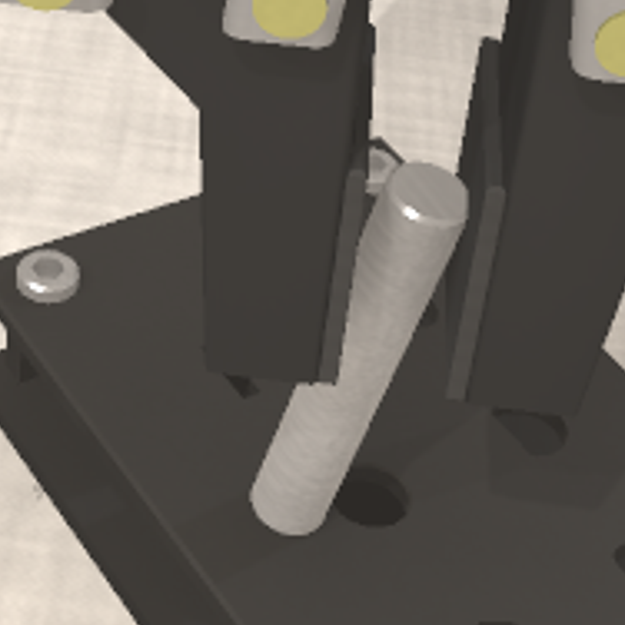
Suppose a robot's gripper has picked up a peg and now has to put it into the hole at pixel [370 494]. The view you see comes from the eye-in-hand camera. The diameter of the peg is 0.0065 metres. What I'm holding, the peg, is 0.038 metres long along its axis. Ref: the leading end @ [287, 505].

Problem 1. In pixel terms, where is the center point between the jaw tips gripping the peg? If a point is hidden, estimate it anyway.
[393, 308]

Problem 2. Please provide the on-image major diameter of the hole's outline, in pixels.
80

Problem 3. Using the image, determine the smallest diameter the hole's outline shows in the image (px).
58

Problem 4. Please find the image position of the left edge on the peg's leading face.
[250, 492]

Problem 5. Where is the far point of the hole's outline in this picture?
[375, 466]

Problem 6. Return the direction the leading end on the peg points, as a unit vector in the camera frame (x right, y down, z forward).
[-0.24, 0.72, 0.65]

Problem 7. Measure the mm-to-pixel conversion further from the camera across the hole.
8.6

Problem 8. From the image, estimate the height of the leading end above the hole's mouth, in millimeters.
0.6

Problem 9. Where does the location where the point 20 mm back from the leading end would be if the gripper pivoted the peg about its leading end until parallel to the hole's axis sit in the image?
[322, 334]

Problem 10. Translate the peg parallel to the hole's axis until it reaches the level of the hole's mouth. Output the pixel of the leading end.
[286, 510]

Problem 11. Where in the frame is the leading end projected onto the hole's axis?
[371, 489]

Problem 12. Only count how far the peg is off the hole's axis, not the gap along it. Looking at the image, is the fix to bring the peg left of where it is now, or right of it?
The fix is to bring it right.

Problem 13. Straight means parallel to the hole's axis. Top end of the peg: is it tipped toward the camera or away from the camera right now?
toward

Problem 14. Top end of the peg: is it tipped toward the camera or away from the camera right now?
toward

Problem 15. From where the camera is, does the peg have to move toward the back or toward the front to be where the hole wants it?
back

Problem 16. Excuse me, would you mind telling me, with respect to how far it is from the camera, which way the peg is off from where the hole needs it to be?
Too near the camera

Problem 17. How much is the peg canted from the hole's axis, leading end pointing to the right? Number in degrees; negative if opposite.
-8

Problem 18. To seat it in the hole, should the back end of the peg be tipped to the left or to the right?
left
